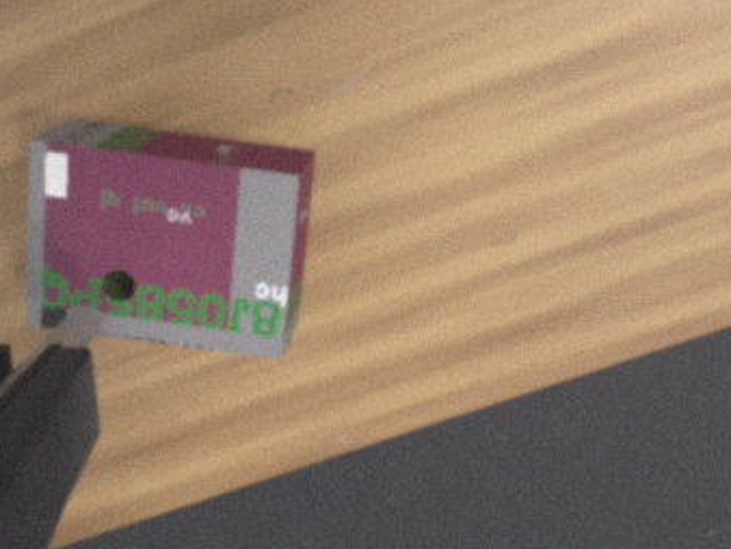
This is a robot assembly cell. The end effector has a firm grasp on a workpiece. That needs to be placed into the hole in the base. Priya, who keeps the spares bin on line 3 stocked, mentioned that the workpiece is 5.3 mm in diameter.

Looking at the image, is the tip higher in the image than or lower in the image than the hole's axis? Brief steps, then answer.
Tip at (85, 322), hole at (118, 285)
Gap along the axis ≈ 18.6 mm
Pushed straight in, it lands at (129, 276)
Its miss has a component of 9.5 px toward the top of the picture
Scale that way ≈ 5.6 px/mm
Offset = 9.5 / 5.6 = 1.7 mm
=> Higher
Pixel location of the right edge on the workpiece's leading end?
(103, 322)
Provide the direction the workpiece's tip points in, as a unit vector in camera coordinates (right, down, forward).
[0.01, -0.24, 0.97]
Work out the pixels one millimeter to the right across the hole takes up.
5.9
